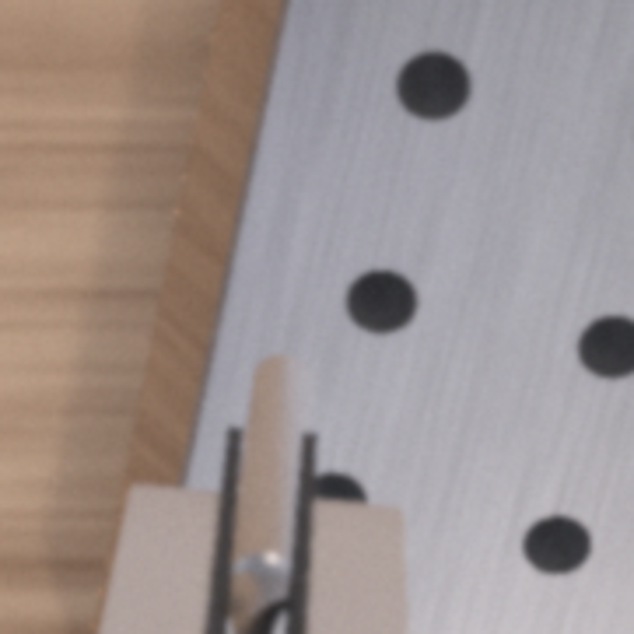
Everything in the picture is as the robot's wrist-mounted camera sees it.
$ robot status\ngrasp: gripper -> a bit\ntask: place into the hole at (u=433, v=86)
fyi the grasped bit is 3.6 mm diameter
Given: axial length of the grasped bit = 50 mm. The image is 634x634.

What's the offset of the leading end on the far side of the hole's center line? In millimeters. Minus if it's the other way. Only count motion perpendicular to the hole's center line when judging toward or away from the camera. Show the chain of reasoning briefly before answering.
Leading end at (283, 378), hole at (433, 86)
Gap along the axis ≈ 29.9 mm
Pushed straight in, it lands at (300, 170)
Its miss has a component of 88.3 px to the far side
Scale that way ≈ 13.55 px/mm
Offset = 88.3 / 13.55 = 6.5 mm
=> +6.5
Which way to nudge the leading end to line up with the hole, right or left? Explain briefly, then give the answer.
Leading end at (283, 378), hole at (433, 86)
Gap along the axis ≈ 29.9 mm
Pushed straight in, it lands at (300, 170)
Its miss has a component of 131.0 px left
Scale that way ≈ 14.74 px/mm
Offset = 131.0 / 14.74 = 8.9 mm
=> right
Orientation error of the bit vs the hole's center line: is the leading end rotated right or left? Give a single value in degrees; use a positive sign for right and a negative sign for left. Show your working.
Leading end at (283, 378)
20 mm back along its center line: (265, 558)
If it were straight, that would be at (269, 558)
The difference has a component of 3.4 px left
At about 19.03 px/mm, that's 3.4 / 19.03 = 0.2 mm
Its tail end leans asin(0.2 / 20) = 1° that way, so its leading end points right
=> +1
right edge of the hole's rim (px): (471, 87)
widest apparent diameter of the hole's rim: 76 px
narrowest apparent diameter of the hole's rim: 70 px
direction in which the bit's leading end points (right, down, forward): [0.05, -0.44, 0.90]
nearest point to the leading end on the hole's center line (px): (438, 283)
